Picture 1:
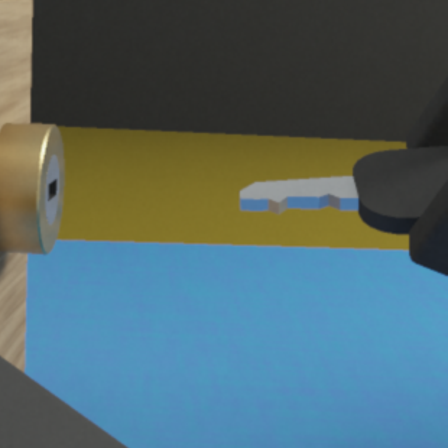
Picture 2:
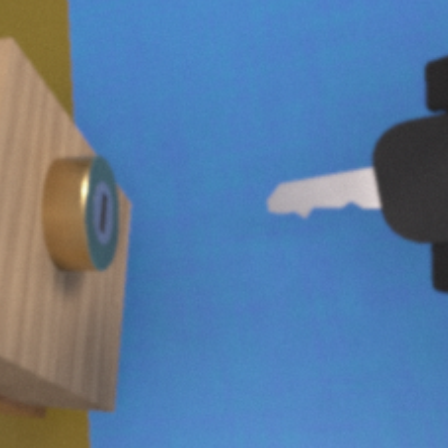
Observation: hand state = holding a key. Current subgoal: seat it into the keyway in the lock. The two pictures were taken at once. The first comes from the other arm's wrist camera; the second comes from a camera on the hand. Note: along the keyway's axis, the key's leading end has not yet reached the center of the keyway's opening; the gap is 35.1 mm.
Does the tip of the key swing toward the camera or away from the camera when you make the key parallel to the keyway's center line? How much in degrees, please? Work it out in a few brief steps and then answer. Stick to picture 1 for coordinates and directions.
If it were straight, the key would be seen about 87° from end-on
It's seen about 92° from end-on
Its back end leans 92 - 87 = 5° away from the camera, so its tip points toward the camera
Final answer: Away, 5 degrees
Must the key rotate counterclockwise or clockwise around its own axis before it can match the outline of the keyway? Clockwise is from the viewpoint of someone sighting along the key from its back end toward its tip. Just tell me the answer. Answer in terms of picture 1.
Clockwise
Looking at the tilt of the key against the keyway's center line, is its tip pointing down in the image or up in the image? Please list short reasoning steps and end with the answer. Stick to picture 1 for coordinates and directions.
Tip at (240, 200)
30 mm back along its center line: (416, 189)
If it were straight, that would be at (418, 208)
The difference has a component of 18.9 px up in the image
At about 5.55 px/mm, that's 18.9 / 5.55 = 3.4 mm
Its back end leans asin(3.4 / 30) = 7° that way, so its tip points down in the image
Final answer: Down
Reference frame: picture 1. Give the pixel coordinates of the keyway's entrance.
(52, 189)
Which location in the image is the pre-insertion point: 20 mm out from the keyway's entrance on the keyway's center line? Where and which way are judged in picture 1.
(156, 194)
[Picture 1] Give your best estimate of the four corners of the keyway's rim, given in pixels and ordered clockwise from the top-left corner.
(48, 184), (56, 178), (56, 194), (47, 201)
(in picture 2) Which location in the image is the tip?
(269, 206)
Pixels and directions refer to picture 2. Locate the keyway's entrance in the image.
(103, 213)
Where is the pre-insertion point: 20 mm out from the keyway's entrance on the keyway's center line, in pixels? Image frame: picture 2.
(193, 210)
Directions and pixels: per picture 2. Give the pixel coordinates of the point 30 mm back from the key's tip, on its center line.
(436, 178)
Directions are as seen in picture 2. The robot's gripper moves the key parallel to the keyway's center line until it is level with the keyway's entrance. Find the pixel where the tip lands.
(104, 211)
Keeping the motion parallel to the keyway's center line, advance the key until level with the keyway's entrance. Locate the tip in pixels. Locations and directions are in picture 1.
(52, 192)
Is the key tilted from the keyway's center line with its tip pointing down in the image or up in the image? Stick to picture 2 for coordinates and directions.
Down
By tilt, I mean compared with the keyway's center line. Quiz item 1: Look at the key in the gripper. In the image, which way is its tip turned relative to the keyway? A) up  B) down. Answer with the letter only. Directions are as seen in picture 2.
B
